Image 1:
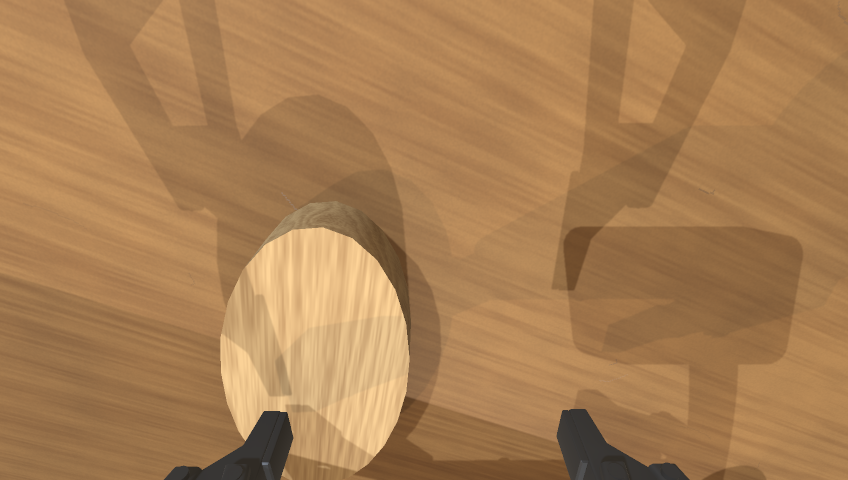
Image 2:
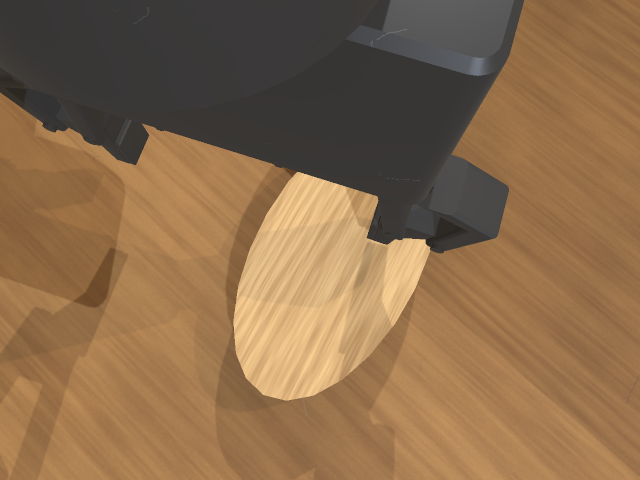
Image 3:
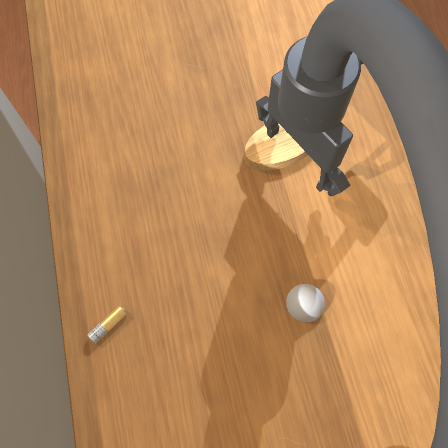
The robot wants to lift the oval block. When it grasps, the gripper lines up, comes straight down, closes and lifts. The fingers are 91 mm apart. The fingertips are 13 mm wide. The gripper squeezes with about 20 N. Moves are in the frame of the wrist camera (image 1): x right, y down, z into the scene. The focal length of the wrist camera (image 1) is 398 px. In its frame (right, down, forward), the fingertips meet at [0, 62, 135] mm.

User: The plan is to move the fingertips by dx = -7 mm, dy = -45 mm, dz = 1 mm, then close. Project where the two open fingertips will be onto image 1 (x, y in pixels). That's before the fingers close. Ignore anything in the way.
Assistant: [271, 292] and [536, 291]

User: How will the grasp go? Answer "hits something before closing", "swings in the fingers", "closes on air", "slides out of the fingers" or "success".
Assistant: hits something before closing

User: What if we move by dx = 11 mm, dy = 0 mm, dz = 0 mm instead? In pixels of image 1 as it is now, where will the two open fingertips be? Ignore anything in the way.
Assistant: [323, 424] and [591, 422]

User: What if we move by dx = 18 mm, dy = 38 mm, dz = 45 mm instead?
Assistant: [363, 461] and [564, 460]
